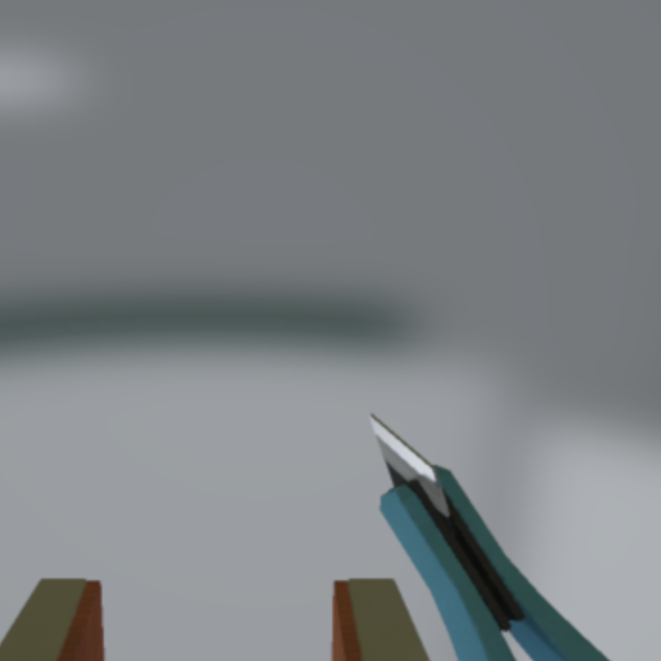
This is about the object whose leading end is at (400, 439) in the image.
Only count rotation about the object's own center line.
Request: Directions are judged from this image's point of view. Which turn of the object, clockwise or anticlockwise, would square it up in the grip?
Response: anticlockwise

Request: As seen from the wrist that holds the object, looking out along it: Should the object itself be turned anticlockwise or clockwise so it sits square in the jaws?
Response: clockwise

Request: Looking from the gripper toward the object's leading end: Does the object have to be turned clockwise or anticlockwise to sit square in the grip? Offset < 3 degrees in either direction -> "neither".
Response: clockwise

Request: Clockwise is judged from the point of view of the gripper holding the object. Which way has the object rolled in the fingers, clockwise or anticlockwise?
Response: anticlockwise
